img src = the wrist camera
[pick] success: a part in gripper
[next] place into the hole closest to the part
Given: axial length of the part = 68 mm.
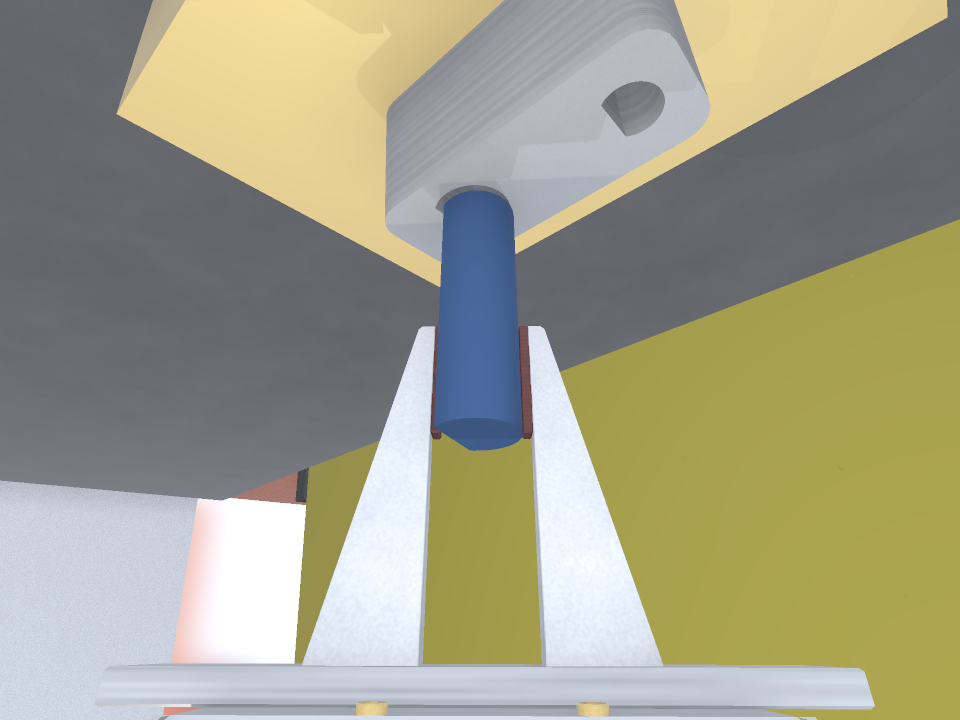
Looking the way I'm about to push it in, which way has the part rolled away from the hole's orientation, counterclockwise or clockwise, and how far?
Clockwise, 15°.

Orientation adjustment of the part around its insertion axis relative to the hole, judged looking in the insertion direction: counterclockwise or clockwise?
counterclockwise

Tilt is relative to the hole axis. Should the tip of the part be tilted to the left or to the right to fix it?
The tip should be tilted to the left.

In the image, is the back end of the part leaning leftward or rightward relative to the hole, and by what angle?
Leftward, 3°

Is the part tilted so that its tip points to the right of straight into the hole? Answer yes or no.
yes

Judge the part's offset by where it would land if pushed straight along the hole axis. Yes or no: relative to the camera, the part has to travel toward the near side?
Yes

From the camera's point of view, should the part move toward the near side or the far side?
Toward the near side.

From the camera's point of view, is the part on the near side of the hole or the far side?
The far side.

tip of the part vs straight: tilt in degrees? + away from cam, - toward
+4°

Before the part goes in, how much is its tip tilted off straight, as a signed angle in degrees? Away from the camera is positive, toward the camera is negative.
+4°

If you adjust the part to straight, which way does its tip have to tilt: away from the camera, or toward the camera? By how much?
Toward the camera, 4 degrees

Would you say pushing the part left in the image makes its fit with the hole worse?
No

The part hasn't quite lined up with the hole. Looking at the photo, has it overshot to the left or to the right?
It has overshot to the right.

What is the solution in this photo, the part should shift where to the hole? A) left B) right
A
